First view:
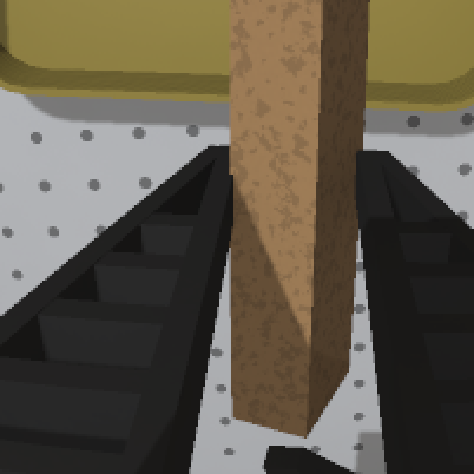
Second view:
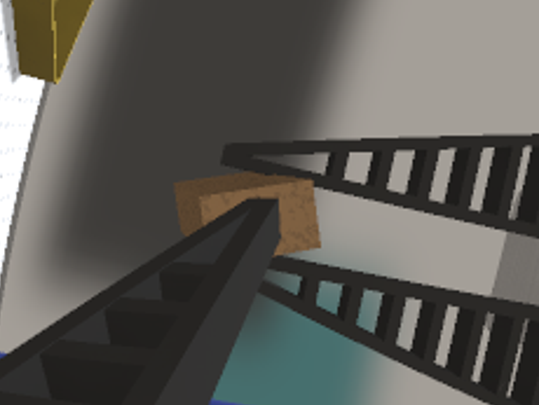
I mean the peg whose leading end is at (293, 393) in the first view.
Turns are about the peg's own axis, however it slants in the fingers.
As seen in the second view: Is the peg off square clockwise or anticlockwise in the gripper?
Anticlockwise
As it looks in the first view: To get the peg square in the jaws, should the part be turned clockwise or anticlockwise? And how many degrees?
Anticlockwise, 21°
